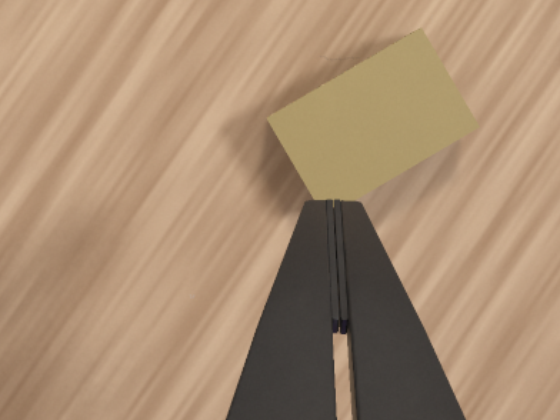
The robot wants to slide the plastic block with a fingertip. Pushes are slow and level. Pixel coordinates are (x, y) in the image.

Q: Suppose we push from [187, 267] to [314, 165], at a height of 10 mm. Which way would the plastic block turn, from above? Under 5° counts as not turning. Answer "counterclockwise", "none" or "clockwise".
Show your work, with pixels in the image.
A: In the image, it goes mostly right.
The center of mass is at [369, 121].
The push's line passes through the center of mass.
Pushing right, through the center of mass, slides it with almost no turn.
Answer: none
